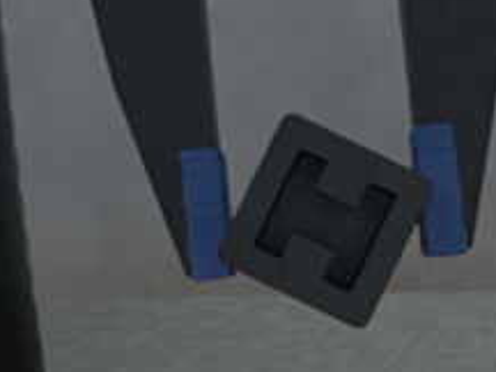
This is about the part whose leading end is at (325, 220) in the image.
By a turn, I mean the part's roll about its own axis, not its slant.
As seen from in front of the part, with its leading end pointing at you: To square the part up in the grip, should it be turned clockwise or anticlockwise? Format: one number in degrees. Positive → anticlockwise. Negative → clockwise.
32

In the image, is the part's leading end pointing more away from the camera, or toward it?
Toward
